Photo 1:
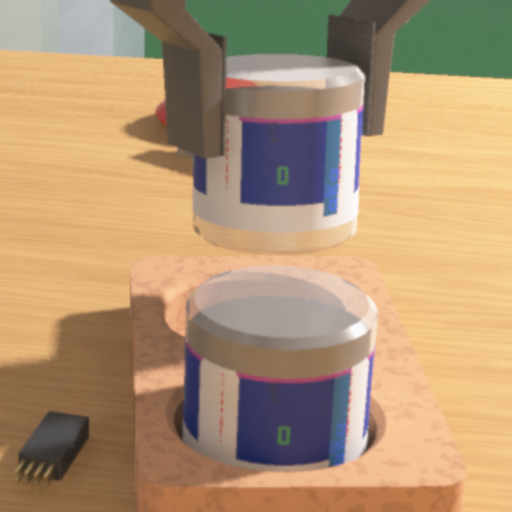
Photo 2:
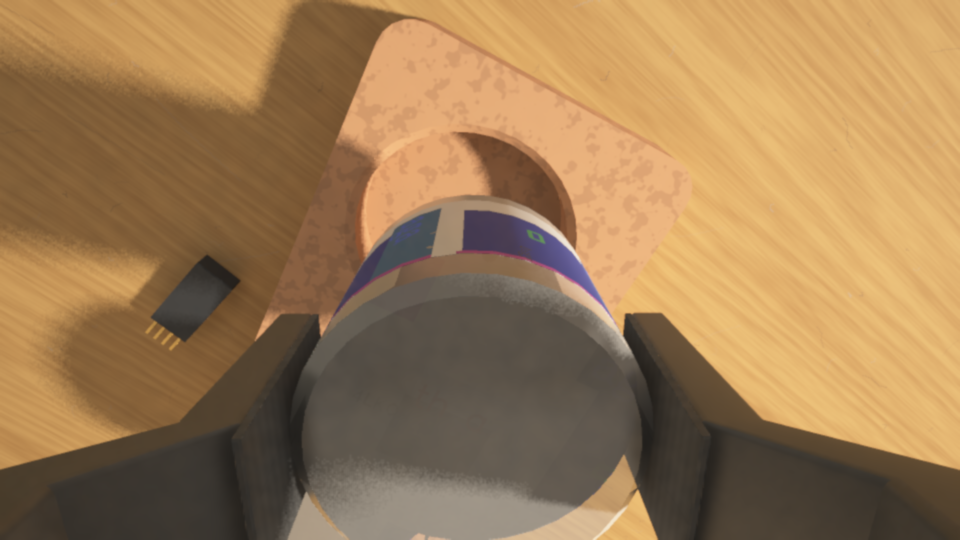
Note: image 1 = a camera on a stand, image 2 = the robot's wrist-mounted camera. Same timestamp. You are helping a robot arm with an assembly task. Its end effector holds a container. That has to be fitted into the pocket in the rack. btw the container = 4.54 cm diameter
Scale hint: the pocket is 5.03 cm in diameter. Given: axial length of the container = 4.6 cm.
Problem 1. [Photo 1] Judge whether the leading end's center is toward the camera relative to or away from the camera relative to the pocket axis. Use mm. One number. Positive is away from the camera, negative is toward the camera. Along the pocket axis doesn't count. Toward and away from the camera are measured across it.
-1.4
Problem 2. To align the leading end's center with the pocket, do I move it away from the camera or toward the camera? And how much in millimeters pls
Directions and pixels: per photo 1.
Away, 1.4 mm
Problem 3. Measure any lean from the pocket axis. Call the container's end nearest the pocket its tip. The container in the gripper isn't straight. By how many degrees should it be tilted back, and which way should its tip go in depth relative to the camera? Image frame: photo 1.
5°, tip away from the camera
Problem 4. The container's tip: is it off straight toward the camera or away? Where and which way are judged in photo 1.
Toward, by 5°.
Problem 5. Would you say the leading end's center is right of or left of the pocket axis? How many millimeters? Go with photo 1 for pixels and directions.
Right, 5.2 mm
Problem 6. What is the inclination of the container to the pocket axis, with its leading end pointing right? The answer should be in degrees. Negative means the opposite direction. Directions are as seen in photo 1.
1
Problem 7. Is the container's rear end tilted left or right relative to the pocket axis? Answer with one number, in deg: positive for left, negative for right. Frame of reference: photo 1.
1
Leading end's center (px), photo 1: (273, 233)
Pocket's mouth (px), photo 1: (251, 308)
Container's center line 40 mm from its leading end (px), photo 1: (278, 90)
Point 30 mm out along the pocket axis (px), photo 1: (256, 211)
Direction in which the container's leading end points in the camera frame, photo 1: [0.01, 0.94, 0.34]
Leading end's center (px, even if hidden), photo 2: (472, 305)
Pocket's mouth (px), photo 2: (460, 241)
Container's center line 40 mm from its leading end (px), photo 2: (472, 423)
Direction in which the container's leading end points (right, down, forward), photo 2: [-0.01, -0.33, 0.94]
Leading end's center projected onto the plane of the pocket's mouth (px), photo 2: (475, 257)
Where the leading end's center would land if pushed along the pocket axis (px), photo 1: (269, 311)
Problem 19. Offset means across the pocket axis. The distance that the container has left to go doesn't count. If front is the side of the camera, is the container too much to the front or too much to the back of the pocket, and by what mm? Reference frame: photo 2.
Too much to the back, 3.6 mm.
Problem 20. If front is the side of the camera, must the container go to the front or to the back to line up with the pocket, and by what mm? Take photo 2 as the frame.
To the front, 3.6 mm.
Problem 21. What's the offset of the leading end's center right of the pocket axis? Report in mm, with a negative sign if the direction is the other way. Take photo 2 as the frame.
3.9
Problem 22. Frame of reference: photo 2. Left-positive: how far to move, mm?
3.9 mm
